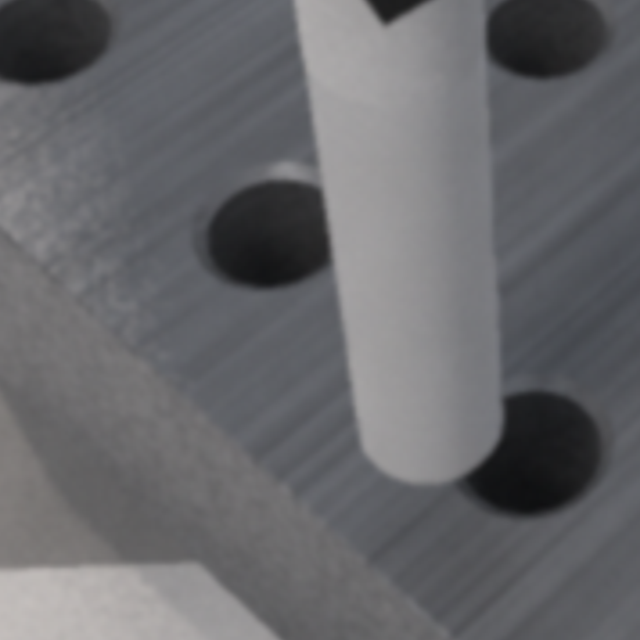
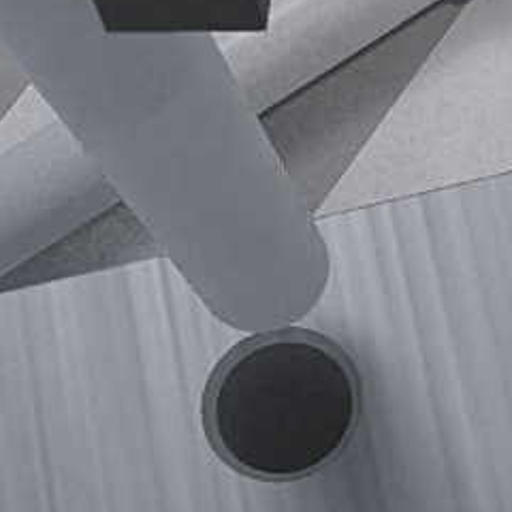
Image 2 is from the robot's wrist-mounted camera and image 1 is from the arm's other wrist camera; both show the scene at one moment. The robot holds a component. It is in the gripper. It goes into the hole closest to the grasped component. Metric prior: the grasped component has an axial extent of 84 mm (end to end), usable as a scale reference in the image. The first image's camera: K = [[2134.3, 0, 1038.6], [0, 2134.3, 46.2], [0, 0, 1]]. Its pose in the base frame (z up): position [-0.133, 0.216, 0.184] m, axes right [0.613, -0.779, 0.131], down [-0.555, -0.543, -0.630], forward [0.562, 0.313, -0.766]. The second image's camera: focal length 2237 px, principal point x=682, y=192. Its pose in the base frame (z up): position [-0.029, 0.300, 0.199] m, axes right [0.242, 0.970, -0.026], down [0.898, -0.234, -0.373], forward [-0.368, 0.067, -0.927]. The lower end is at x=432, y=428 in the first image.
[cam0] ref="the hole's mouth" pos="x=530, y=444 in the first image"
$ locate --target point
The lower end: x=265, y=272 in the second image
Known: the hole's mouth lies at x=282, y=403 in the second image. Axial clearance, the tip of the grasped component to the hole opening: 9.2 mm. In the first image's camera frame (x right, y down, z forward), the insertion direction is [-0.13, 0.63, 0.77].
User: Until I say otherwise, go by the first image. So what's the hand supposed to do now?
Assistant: Tilt the component's back end 2.1° left, pivoting on its lower end. Shift the component 0.007 m right and 0.003 m to the far side. Then guide it straight in.
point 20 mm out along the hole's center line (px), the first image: x=515, y=299
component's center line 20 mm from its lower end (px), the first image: x=416, y=263
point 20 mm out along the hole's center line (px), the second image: x=224, y=317
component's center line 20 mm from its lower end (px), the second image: x=203, y=178
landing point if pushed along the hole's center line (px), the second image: x=289, y=313
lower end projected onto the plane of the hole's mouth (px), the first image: x=443, y=491

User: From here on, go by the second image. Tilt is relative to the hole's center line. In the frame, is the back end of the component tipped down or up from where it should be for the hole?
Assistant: down

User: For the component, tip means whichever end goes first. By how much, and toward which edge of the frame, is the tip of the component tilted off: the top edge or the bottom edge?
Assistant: 2.4° toward the top edge

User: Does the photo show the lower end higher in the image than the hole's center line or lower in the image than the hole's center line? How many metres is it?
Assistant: 0.007 m higher
